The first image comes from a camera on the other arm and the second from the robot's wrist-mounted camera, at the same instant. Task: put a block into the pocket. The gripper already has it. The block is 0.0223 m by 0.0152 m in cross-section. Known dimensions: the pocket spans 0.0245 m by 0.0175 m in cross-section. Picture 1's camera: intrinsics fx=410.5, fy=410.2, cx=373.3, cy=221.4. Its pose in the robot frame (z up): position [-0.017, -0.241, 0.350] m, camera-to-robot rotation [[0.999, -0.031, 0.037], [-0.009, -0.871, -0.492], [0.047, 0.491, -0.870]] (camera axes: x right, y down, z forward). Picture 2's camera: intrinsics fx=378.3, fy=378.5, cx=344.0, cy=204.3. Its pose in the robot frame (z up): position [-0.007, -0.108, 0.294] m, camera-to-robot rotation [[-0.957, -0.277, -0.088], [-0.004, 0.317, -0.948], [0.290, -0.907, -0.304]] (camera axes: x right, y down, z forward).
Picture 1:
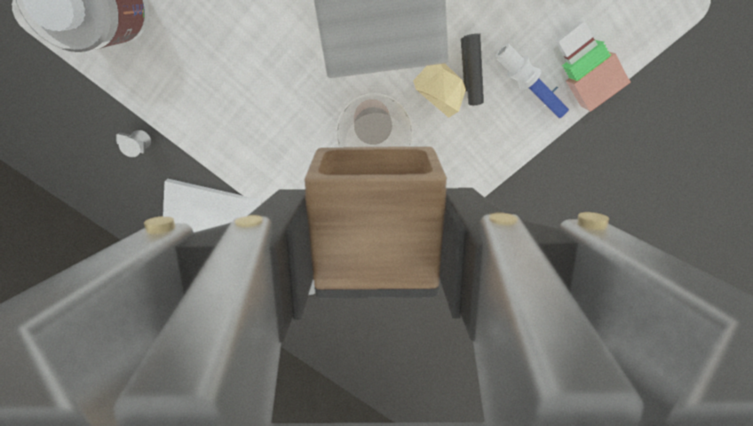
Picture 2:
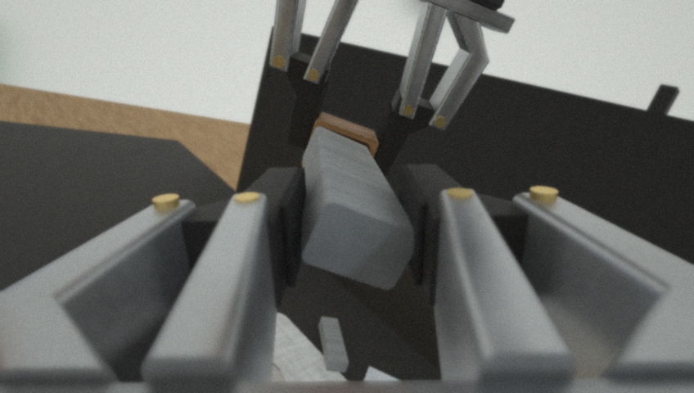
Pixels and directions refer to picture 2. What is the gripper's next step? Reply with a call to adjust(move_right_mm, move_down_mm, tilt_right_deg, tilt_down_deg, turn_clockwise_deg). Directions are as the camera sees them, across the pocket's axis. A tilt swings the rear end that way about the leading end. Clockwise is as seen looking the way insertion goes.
adjust(1.2, 4.8, -6, -3, -5)

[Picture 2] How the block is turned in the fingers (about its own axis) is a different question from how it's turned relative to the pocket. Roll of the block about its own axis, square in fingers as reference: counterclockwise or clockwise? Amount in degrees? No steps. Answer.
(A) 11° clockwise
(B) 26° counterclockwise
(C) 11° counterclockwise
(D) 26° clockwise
D
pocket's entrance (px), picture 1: [375, 161]
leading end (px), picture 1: [388, 65]
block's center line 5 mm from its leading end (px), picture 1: [385, 37]
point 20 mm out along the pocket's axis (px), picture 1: [374, 67]
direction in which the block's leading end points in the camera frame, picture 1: [0.13, 0.88, 0.45]
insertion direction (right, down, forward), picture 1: [0.01, 0.89, 0.46]
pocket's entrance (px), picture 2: [339, 154]
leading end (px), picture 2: [335, 154]
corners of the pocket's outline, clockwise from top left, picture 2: [319, 126], [372, 145], [358, 181], [307, 163]
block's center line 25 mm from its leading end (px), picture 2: [341, 174]
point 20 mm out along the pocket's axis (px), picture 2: [338, 165]
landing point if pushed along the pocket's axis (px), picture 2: [337, 143]
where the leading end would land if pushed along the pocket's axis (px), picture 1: [387, 167]
